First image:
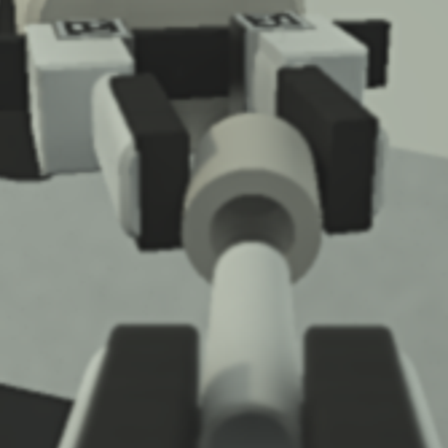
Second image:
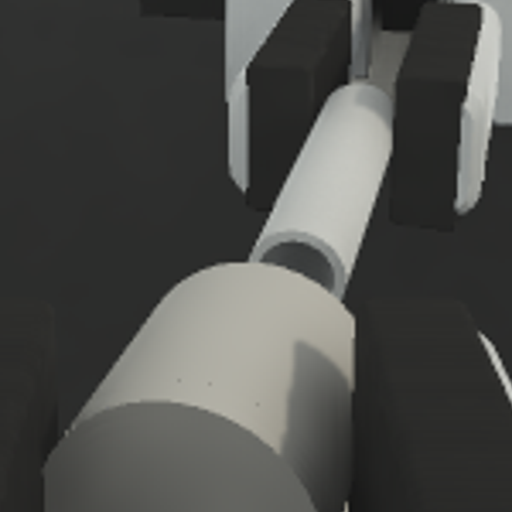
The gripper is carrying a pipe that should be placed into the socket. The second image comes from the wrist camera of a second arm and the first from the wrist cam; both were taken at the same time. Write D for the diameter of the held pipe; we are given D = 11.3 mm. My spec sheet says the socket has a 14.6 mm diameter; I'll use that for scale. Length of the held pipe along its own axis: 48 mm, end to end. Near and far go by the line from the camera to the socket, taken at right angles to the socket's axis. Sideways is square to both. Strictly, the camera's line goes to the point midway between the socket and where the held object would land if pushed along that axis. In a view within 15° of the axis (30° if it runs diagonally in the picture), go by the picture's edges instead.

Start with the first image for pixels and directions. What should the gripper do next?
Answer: Swing the pipe's tail end 6.0° to the far side, pivoting on its leading end. Shift the pipe 2.1 mm to the far side. Then slide it straight in.
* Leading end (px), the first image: (251, 278)
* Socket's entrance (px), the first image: (252, 234)
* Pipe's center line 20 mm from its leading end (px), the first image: (251, 335)
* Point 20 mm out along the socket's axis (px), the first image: (251, 290)
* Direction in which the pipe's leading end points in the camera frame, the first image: [0.00, -0.29, 0.96]
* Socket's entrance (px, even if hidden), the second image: (256, 374)
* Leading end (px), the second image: (296, 276)
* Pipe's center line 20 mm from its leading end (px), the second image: (327, 201)
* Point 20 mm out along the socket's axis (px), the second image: (295, 294)
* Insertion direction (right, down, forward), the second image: [-0.26, 0.25, -0.93]
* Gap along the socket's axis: 20.2 mm
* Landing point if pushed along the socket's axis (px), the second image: (256, 354)
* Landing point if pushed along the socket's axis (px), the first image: (252, 222)
